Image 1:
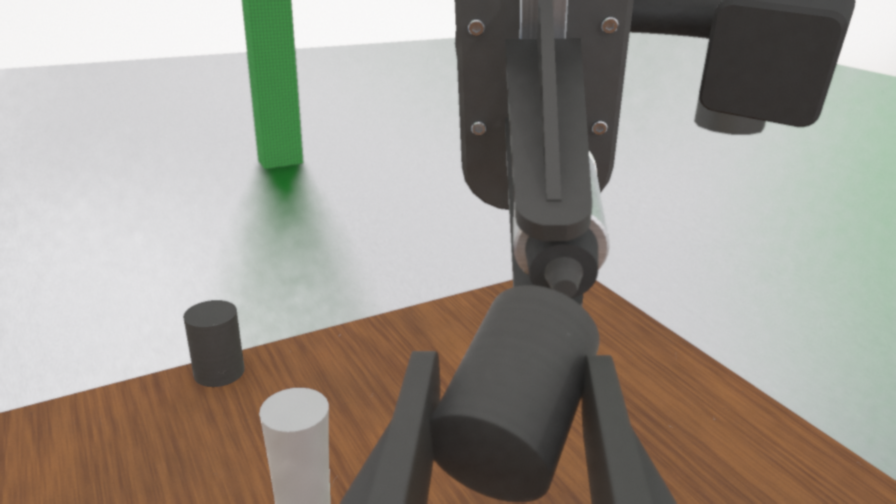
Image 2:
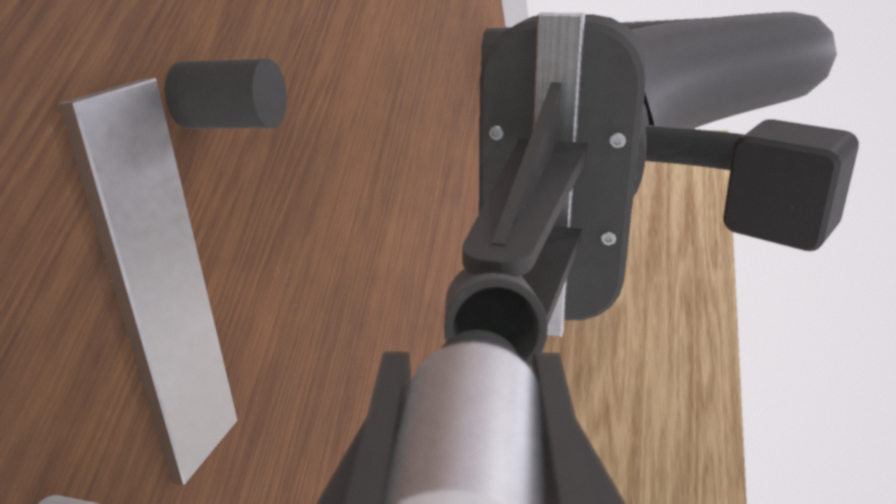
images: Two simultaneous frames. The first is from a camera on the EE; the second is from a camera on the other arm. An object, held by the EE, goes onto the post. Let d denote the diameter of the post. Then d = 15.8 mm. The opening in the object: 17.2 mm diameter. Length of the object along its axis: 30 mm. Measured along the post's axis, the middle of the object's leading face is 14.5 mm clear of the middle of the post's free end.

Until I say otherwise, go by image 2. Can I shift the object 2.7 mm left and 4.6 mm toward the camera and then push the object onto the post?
Not yet. Tilt the object's rear end 4 degrees right and 19 degrees toward the camera, pivoting on its leading end. Then make that move, and guide it straight on.
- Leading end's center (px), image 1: (543,327)
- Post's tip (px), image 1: (565,289)
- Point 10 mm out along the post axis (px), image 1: (568,322)
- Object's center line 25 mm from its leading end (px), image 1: (496,436)
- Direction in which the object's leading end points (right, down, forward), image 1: [0.39, -0.62, 0.68]
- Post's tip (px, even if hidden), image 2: (480,348)
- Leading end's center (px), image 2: (496,329)
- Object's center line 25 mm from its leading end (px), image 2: (489,307)
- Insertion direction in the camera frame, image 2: [-0.09, 0.42, -0.90]
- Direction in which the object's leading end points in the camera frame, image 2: [0.00, 0.11, -0.99]
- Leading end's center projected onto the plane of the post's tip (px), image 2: (493,371)
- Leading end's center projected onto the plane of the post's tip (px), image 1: (541,279)

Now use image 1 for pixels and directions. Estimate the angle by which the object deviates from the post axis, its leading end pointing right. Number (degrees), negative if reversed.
19

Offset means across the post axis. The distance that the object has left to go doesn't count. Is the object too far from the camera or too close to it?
Too close to the camera, by 2.8 mm.
